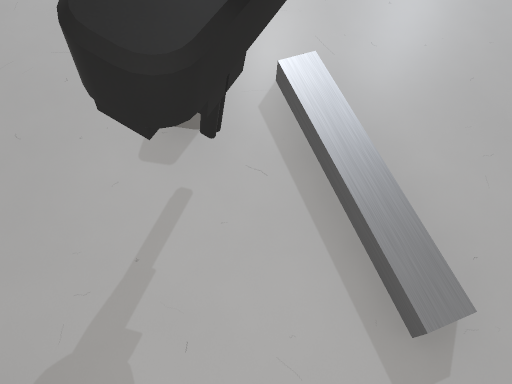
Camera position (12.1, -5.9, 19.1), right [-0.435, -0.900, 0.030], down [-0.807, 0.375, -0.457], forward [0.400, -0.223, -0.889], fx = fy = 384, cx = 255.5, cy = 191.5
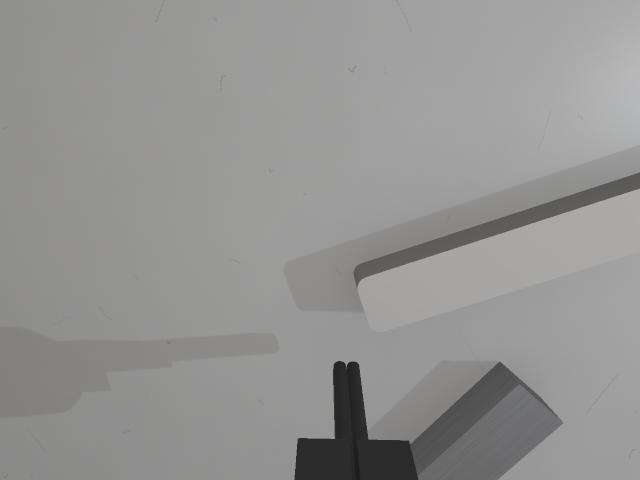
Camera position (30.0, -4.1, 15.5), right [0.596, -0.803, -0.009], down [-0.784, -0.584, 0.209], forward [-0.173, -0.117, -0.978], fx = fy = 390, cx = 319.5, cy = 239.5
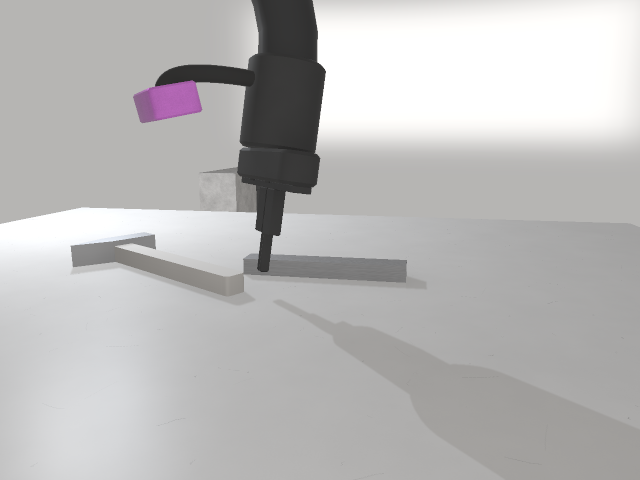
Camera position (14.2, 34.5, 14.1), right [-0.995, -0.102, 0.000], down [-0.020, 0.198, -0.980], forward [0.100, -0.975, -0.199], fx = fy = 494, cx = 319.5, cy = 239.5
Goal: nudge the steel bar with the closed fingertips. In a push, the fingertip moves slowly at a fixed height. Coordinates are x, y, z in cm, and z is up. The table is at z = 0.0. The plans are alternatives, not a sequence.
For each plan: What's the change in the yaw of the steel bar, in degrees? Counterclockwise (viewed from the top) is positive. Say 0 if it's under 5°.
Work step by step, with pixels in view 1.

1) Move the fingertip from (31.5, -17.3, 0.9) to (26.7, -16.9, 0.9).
Center of mass: (356, 173)
Path: (275, 23) to (304, 72)
Looking along the push, its line passes 0.3 cm left of the center of mass.
That leaves almost no lever to turn it.
Answer: 0

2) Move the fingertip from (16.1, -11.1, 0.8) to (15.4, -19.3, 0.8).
Center of mass: (356, 173)
Path: (304, 255) to (445, 203)
Looking along the push, its line passes 3.2 cm right of the center of mass.
Pushing on the right turns it counterclockwise.
Answer: 33

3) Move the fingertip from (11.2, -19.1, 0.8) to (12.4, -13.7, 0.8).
Center of mass: (356, 173)
Path: (494, 276) to (390, 302)
Looking along the push, its line passes 6.9 cm left of the center of mass.
Pushing on the left turns it clockwise.
Answer: -18

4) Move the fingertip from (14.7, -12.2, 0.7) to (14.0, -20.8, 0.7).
Center of mass: (356, 173)
Path: (338, 271) to (482, 215)
Looking along the push, its line passes 4.5 cm right of the center of mass.
Pushing on the right turns it counterclockwise.
Answer: 39

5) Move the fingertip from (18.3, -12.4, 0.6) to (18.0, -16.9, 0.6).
Center of mass: (356, 173)
Path: (304, 209) to (380, 183)
Looking along the push, its line passes 0.9 cm right of the center of mass.
Pushing on the right turns it counterclockwise.
Answer: 19

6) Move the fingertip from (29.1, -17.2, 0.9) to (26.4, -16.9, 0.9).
Center of mass: (356, 173)
Path: (290, 47) to (305, 76)
The line of the push goes through the center of mass.
That leaves almost no lever to turn it.
Answer: 0
